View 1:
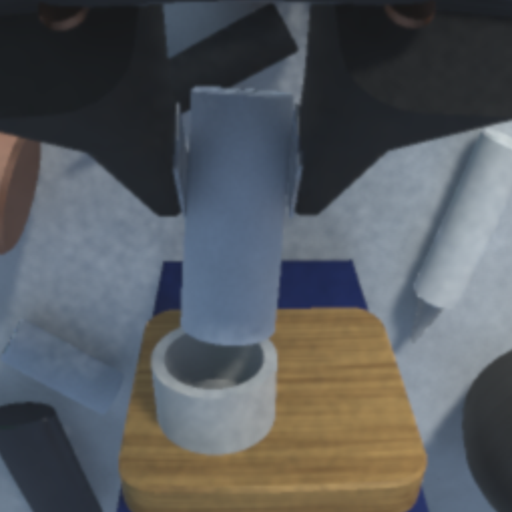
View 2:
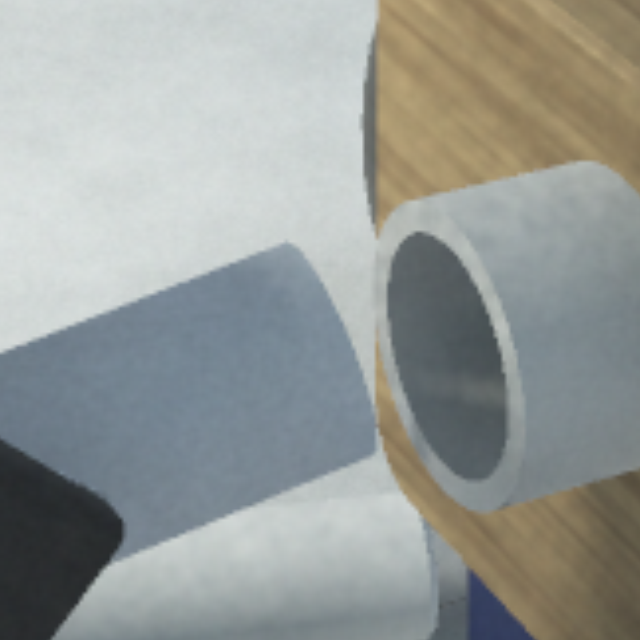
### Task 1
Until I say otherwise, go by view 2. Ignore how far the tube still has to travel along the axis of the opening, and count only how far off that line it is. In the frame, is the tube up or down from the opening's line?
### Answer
It's up from the line in the frame.

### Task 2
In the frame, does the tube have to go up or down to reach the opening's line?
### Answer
It has to go down in the frame.

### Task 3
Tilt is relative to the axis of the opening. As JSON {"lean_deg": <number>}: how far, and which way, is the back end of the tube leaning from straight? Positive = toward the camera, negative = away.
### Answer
{"lean_deg": -10}

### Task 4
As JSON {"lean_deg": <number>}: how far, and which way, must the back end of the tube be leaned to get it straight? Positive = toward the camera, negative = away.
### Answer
{"lean_deg": 10}

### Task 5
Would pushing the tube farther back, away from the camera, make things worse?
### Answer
Yes

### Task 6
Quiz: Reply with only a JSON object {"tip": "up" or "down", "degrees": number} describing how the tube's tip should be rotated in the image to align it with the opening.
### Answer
{"tip": "down", "degrees": 7}
